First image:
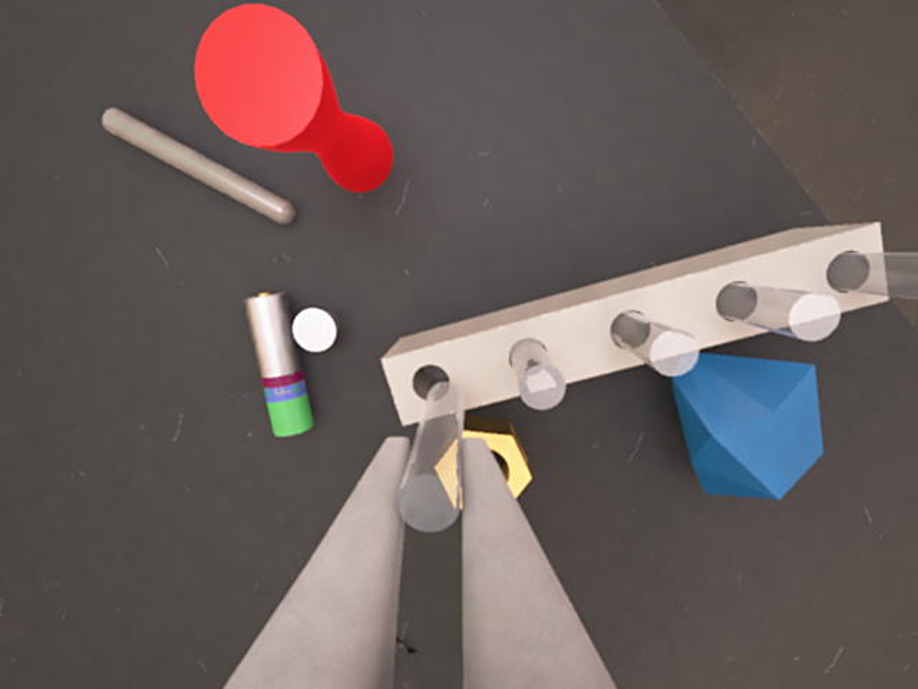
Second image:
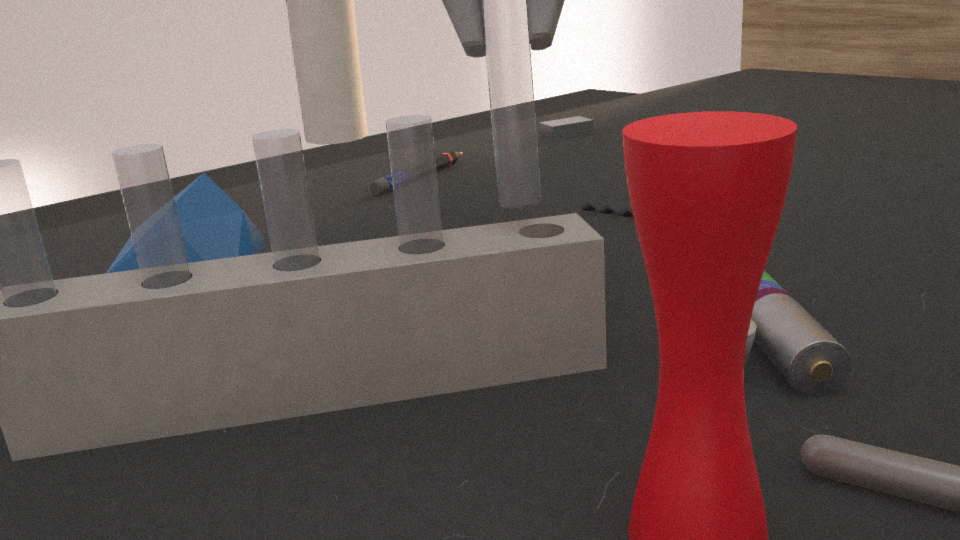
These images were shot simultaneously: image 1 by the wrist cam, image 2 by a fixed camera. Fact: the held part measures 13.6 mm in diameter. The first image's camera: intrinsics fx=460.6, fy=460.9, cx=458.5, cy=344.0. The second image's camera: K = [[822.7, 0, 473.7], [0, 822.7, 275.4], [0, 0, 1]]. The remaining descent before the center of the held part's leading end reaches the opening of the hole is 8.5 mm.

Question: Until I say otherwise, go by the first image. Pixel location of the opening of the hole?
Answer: (430, 383)
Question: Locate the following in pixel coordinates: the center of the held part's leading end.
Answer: (445, 398)
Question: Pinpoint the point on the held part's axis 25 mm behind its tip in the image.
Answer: (441, 423)
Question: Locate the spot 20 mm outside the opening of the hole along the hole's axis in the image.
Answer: (424, 399)
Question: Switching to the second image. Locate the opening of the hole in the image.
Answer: (541, 230)
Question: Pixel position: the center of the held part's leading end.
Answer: (520, 202)
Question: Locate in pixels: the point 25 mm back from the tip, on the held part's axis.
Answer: (514, 125)
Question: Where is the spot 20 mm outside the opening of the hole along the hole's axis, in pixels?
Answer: (538, 169)
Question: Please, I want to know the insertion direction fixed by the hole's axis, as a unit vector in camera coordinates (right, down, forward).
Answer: [0.08, 0.93, 0.36]
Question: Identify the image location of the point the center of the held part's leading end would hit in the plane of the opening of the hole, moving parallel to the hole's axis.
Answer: (521, 228)
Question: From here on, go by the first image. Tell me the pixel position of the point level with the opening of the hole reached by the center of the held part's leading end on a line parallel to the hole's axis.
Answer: (447, 391)
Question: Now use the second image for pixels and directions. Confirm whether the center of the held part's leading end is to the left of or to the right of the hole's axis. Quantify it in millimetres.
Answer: 6.2 mm left
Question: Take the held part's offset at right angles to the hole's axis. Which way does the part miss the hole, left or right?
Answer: left
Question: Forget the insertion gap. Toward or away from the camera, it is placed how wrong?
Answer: Too far away from the camera
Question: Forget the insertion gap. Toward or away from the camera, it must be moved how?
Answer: Toward the camera
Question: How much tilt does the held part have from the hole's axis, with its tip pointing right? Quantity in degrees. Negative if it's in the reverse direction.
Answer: 1
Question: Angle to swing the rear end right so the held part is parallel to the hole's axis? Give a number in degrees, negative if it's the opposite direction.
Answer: 1
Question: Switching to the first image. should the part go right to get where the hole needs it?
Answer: no
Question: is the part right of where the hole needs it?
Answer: yes
